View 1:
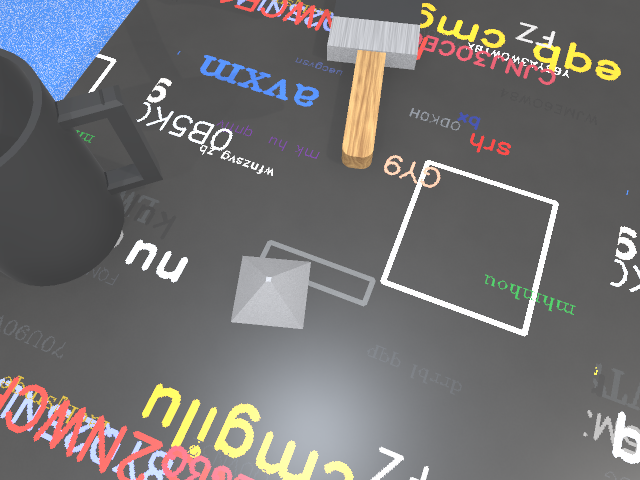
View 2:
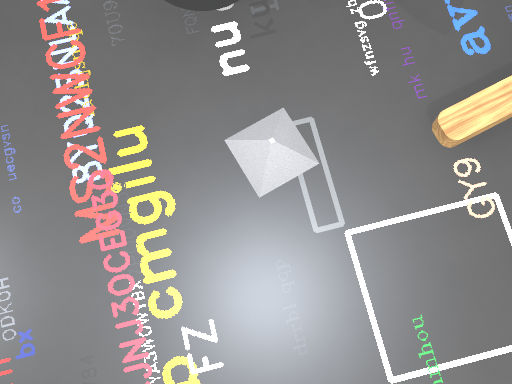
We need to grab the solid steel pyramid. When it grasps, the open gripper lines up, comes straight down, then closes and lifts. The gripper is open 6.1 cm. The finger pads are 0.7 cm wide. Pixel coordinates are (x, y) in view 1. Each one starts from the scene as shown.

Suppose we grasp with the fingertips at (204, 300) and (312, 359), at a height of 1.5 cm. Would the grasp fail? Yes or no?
Yes

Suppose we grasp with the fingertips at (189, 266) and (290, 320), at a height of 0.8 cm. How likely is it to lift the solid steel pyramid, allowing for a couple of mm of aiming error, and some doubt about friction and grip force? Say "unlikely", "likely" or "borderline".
unlikely
